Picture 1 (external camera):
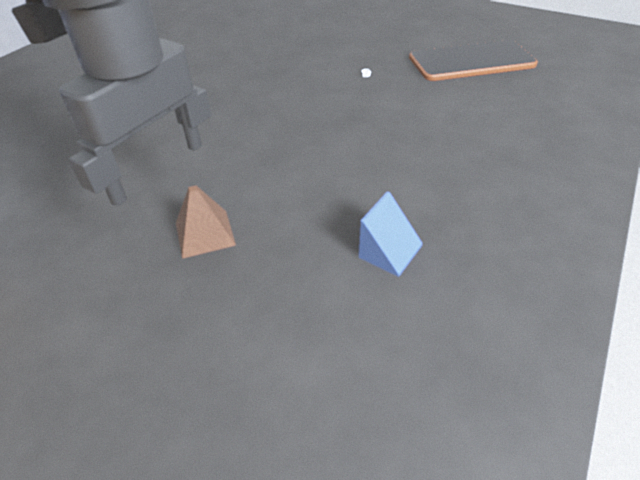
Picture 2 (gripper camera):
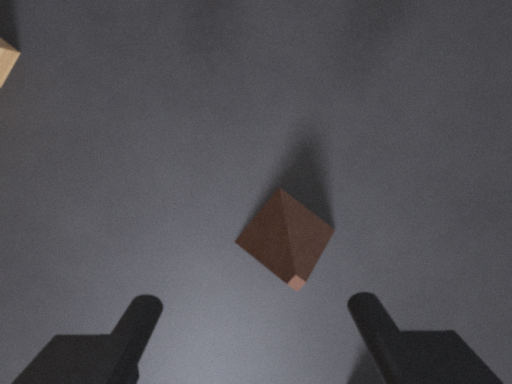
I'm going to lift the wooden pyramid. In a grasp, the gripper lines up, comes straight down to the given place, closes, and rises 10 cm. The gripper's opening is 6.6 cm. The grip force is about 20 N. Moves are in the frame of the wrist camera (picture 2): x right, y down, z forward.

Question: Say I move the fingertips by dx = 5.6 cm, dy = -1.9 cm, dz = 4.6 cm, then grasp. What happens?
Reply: A finger hits the wooden pyramid on the way in.

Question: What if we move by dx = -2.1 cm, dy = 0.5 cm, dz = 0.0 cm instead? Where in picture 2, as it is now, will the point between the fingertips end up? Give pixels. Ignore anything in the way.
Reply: (197, 317)

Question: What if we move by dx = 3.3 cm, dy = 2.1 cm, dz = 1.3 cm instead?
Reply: (334, 342)

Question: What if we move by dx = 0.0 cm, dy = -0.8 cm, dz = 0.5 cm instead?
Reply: (255, 277)

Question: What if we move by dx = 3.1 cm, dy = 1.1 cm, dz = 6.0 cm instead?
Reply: (309, 280)

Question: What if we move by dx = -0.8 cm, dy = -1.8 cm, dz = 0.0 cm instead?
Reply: (233, 254)

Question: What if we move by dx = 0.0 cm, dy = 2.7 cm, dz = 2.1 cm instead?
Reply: (255, 347)

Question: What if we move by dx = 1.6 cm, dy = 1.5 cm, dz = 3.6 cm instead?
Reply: (288, 303)

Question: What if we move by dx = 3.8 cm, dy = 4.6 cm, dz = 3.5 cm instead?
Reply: (332, 370)
